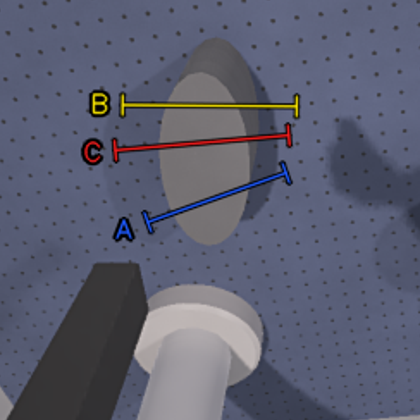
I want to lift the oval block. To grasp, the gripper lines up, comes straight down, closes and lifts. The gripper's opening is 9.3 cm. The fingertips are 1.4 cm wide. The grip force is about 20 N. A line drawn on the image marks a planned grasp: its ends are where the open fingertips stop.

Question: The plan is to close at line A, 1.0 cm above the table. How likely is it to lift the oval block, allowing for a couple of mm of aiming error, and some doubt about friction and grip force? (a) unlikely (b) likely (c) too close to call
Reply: a
